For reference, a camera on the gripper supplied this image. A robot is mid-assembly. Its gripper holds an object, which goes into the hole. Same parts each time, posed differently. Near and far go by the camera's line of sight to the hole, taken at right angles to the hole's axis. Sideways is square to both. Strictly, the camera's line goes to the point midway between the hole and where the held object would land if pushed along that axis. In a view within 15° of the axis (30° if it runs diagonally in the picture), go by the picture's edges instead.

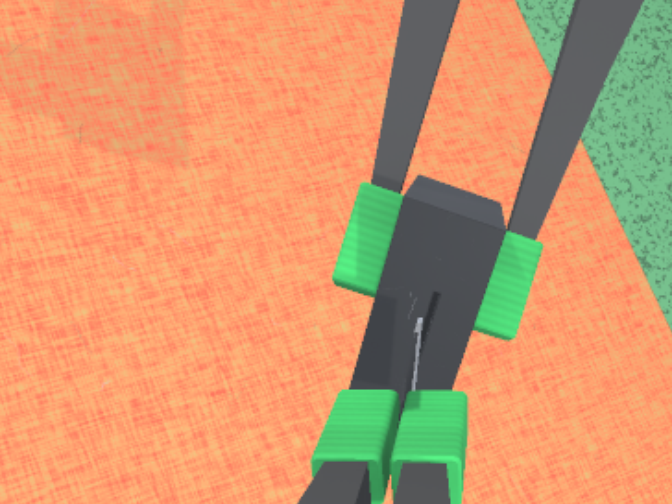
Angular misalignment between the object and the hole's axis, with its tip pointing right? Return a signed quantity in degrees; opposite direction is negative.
0
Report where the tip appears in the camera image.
(415, 363)
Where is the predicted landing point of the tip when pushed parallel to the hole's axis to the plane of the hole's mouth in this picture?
(418, 349)

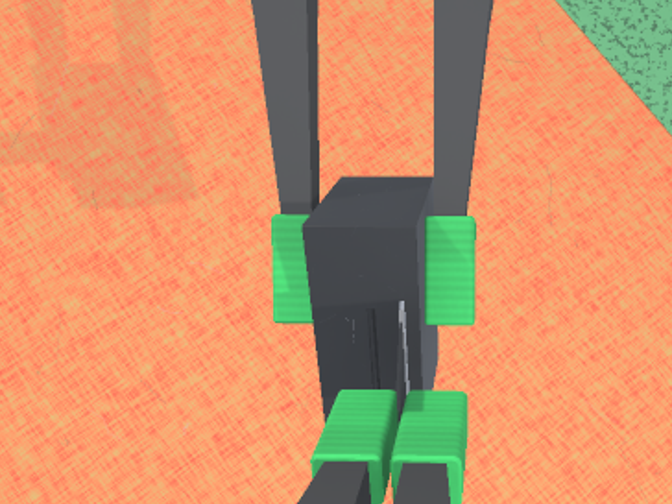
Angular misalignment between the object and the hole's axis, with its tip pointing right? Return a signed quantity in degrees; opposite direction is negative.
-6
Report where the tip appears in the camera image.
(404, 346)
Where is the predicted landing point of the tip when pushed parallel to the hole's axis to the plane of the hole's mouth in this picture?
(404, 345)

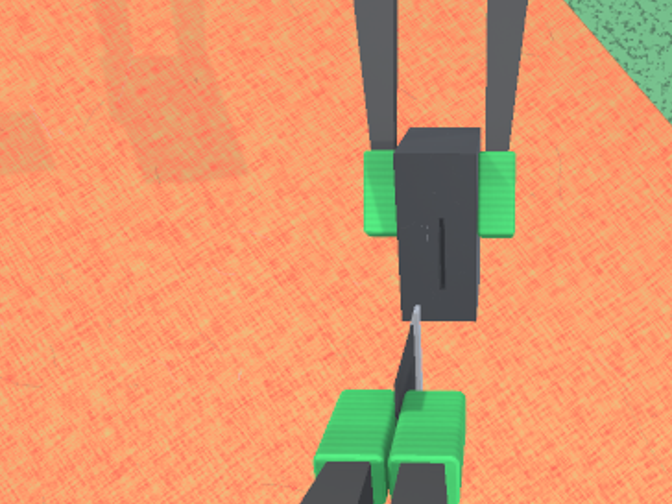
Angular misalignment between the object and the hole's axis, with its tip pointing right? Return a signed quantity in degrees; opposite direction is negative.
0
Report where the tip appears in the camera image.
(419, 350)
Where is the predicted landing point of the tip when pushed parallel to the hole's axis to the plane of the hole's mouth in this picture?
(441, 254)

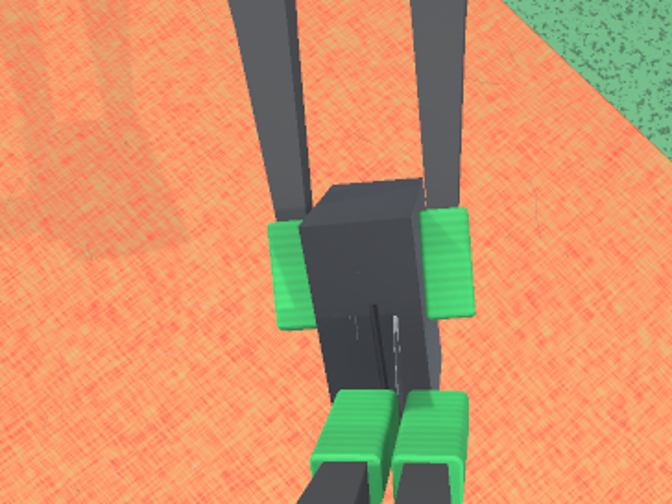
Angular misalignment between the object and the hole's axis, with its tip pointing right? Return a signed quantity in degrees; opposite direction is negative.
-5
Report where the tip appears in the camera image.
(397, 362)
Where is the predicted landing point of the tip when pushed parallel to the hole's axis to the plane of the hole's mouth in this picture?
(398, 358)

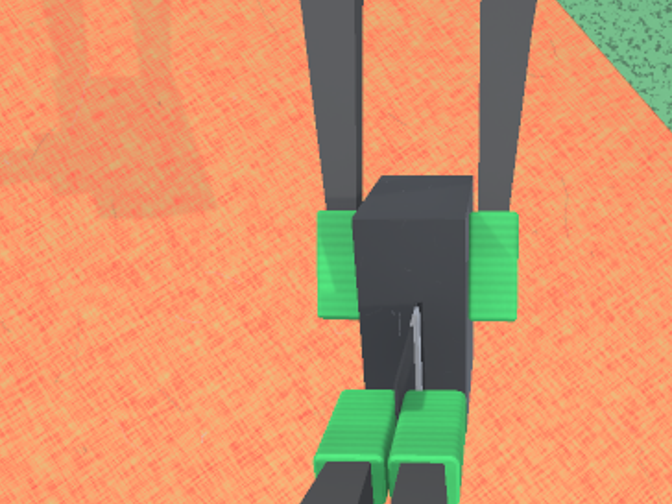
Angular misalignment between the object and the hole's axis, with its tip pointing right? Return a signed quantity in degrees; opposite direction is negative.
0
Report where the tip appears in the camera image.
(418, 352)
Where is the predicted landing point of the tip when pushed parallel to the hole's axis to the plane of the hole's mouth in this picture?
(419, 349)

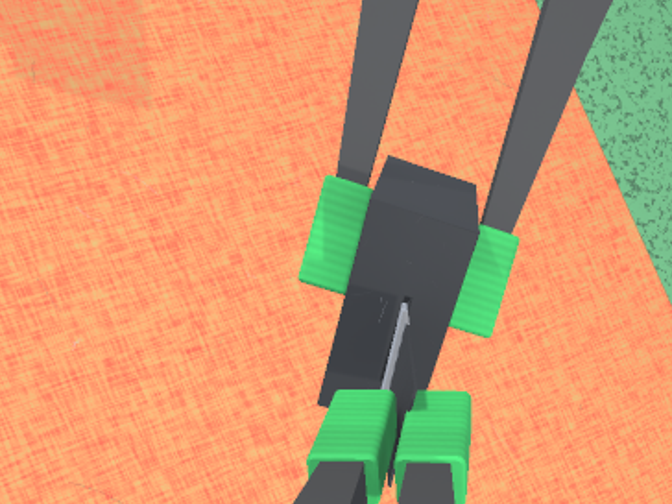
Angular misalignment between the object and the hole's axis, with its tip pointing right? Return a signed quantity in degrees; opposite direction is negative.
-7
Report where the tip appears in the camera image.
(393, 346)
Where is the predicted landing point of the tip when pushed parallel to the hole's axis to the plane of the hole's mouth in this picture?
(394, 341)

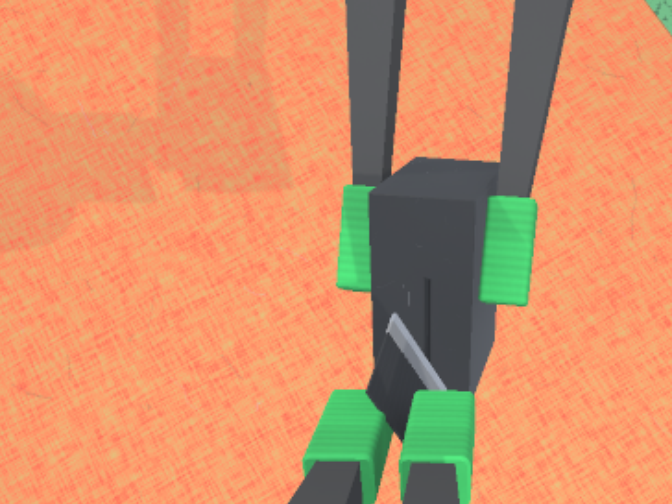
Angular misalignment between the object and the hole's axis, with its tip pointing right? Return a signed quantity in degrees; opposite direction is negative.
-7
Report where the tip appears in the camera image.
(420, 352)
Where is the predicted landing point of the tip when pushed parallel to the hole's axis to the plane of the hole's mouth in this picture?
(430, 335)

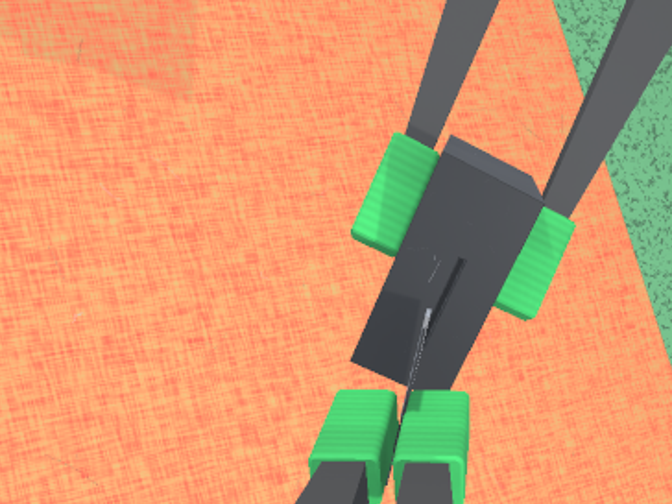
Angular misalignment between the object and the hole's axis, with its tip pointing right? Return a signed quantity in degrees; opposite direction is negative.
1
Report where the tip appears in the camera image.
(418, 352)
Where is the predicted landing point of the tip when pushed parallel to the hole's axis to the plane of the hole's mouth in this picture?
(419, 348)
